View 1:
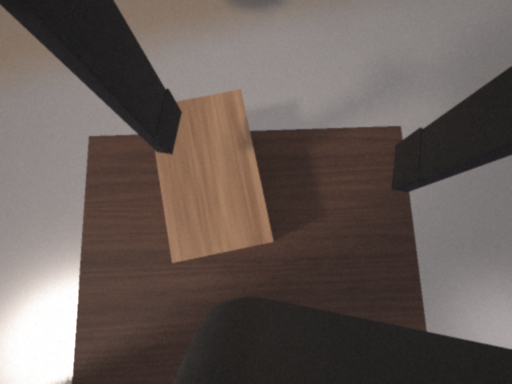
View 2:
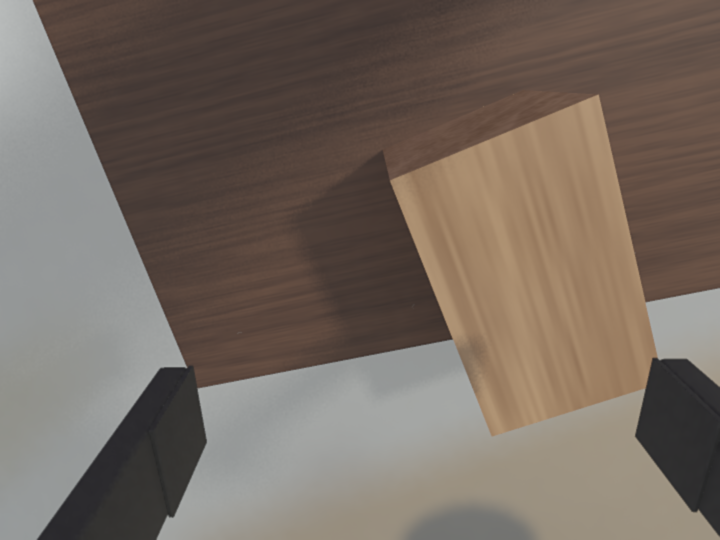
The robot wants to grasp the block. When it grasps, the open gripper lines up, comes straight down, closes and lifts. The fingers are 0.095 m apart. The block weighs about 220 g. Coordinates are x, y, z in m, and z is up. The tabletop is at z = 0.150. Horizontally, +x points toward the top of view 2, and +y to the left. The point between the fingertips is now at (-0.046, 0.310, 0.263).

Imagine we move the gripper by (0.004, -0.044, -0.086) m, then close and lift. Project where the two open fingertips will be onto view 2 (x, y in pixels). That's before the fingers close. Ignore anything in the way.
(387, 254) and (641, 248)

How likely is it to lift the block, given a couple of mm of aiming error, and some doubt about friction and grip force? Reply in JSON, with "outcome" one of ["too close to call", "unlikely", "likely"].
{"outcome": "likely"}
